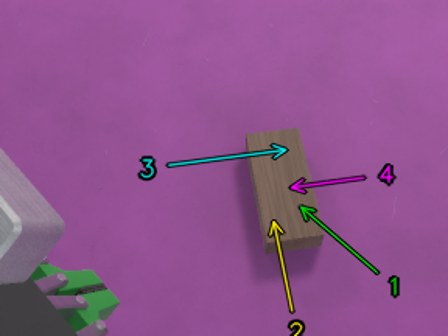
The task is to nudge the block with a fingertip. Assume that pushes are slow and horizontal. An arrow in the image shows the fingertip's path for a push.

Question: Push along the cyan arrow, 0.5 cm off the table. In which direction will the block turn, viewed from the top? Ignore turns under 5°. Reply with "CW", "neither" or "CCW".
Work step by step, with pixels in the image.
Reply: The push goes from (168, 165) to (285, 150).
In the image, it goes mostly right.
The center of mass is at (282, 188).
The push's line passes above the center of mass.
Pushing right, above the center of mass, turns it clockwise.
Answer: CW
